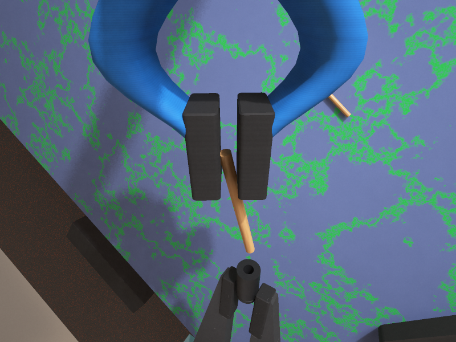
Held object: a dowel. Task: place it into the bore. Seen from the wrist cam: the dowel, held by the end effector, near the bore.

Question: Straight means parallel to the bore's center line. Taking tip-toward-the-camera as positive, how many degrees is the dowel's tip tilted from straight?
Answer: -6 degrees
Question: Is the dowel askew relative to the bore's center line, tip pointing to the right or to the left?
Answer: right
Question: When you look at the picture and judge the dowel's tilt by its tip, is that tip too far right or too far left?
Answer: The tip is too far right.
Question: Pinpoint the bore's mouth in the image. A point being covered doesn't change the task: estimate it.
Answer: (248, 269)
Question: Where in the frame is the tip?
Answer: (250, 249)
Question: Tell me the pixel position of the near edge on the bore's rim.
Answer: (248, 274)
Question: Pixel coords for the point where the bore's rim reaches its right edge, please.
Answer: (253, 270)
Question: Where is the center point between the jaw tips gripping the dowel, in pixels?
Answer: (229, 183)
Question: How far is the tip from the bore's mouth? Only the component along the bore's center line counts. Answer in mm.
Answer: 16.7 mm
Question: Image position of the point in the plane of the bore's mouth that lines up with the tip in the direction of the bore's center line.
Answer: (248, 269)
